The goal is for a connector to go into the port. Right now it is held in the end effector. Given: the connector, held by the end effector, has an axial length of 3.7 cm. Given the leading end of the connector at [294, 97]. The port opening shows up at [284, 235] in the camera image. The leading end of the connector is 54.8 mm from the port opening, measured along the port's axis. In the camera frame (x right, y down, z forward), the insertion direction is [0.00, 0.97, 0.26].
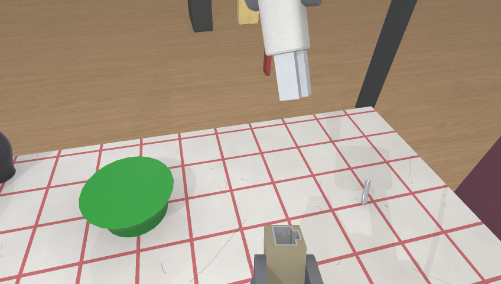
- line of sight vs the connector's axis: 82°
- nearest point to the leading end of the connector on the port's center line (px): [289, 96]
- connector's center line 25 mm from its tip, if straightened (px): [297, 19]

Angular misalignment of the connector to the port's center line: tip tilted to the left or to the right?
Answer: right

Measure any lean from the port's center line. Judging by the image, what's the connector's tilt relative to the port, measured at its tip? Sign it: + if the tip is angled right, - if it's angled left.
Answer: 10°

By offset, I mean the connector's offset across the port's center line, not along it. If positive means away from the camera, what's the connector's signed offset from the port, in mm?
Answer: -1 mm

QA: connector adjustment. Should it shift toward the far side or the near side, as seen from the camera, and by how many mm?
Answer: Far side, 1 mm

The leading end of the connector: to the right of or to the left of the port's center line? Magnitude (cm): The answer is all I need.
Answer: right, 0.2 cm

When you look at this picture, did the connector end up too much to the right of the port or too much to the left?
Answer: right

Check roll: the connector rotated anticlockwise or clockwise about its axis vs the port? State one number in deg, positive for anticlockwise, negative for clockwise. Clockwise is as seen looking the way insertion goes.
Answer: -25
